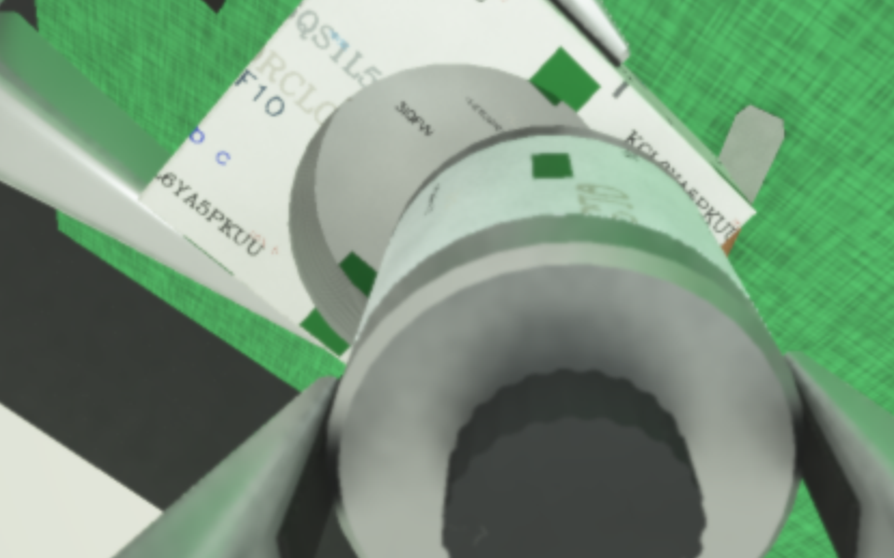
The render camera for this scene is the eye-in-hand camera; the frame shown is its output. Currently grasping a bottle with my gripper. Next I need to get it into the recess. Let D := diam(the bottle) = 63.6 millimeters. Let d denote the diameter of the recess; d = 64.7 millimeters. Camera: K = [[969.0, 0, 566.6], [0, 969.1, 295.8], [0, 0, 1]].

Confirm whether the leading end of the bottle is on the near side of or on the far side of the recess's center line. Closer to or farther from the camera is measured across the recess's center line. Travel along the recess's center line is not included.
Far side
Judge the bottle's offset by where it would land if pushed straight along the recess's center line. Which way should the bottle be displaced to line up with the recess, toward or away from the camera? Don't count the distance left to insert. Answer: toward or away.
toward
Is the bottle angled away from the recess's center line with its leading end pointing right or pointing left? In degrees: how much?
1° left
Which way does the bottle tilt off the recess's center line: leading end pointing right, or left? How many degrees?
1° left
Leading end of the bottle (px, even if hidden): (551, 285)
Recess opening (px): (459, 234)
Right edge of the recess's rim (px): (625, 249)
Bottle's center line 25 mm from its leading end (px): (556, 340)
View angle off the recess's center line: 19°
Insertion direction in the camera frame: [-0.03, -0.38, 0.93]
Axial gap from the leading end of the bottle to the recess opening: 1.9 mm
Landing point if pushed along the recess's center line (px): (550, 281)
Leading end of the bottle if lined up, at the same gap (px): (458, 237)
